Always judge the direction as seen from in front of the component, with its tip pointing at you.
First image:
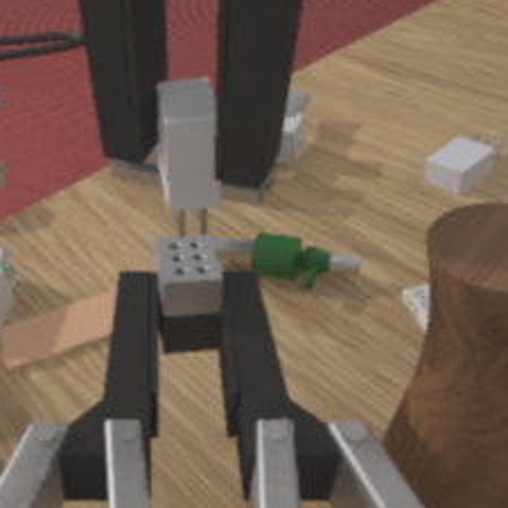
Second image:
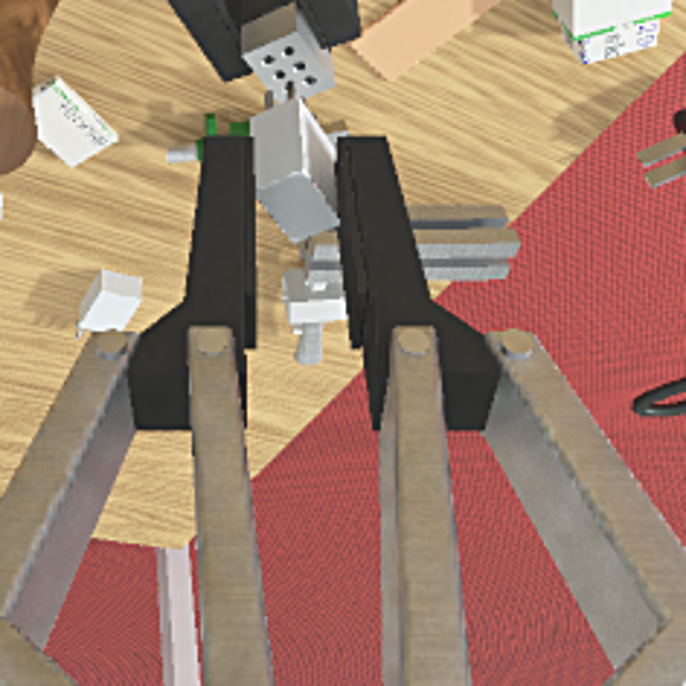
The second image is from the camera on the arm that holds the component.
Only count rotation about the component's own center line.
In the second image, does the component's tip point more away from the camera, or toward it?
Away

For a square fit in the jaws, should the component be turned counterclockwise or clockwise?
Counterclockwise

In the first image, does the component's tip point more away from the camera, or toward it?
Away
